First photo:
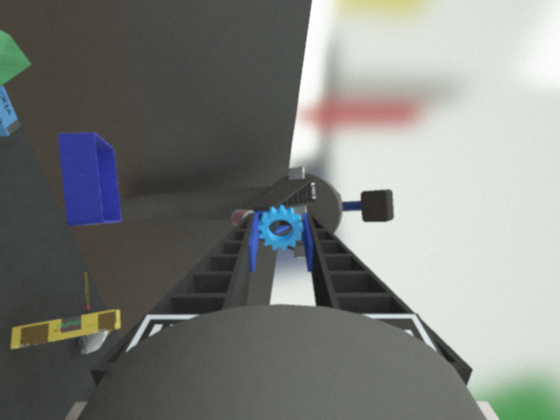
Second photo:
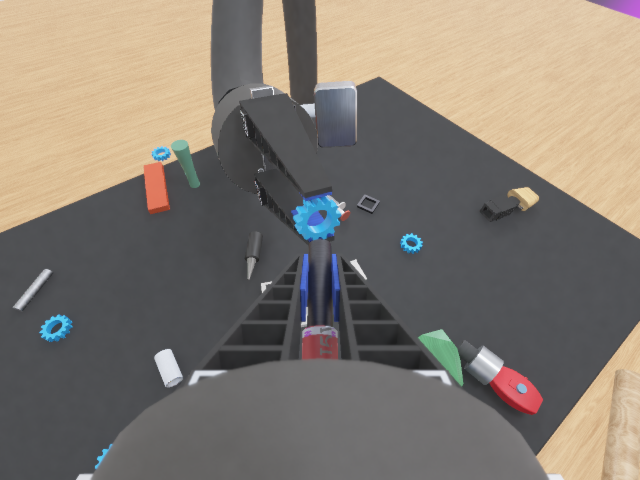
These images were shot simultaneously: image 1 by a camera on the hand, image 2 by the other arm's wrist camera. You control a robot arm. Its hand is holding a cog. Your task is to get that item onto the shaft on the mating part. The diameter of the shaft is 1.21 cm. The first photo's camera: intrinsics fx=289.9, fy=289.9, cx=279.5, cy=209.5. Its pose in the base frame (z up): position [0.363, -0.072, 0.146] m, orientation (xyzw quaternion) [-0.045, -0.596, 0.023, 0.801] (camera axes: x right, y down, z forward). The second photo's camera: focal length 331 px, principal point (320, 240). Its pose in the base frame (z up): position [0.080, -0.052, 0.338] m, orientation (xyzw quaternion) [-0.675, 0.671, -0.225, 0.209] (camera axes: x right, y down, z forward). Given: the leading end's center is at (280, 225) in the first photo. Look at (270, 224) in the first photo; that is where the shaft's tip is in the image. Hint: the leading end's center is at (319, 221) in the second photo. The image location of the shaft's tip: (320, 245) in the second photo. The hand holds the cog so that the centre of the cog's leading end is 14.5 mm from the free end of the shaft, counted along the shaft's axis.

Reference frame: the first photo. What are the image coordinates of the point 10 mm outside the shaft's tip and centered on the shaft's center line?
(275, 225)

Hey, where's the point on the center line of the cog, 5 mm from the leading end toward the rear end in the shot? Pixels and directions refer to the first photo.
(280, 229)

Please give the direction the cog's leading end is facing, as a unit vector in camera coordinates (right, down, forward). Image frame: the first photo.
[0.00, -0.40, 0.92]

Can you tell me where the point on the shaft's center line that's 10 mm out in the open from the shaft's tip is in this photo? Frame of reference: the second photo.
(320, 229)

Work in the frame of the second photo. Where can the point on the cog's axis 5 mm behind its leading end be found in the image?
(316, 217)

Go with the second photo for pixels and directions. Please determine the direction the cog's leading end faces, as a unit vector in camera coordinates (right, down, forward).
[0.36, 0.55, -0.76]

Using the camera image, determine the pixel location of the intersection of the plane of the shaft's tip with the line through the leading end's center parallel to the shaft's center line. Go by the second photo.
(319, 243)

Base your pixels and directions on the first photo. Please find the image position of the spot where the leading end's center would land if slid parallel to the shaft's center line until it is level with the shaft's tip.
(272, 224)

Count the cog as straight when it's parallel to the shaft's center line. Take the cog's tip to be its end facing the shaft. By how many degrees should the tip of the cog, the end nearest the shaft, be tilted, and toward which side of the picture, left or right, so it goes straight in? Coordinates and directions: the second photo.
21° to the left

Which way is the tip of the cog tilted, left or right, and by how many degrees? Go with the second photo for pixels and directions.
Right, 21 degrees

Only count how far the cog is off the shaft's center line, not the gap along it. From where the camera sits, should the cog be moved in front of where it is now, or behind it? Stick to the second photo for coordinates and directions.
behind

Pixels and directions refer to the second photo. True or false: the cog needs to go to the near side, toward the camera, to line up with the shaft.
False

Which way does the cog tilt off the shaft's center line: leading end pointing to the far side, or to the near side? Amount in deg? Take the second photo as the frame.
near side, 21°
